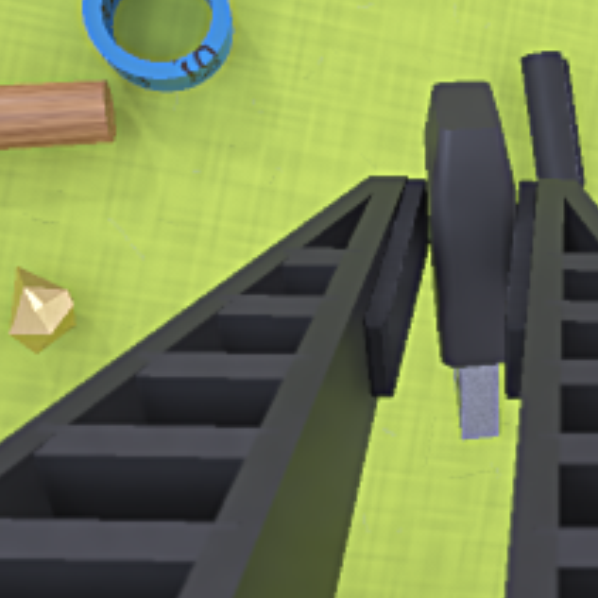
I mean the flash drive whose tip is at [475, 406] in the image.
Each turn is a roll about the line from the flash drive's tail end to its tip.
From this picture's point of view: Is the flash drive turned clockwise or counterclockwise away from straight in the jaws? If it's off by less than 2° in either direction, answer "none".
Counterclockwise
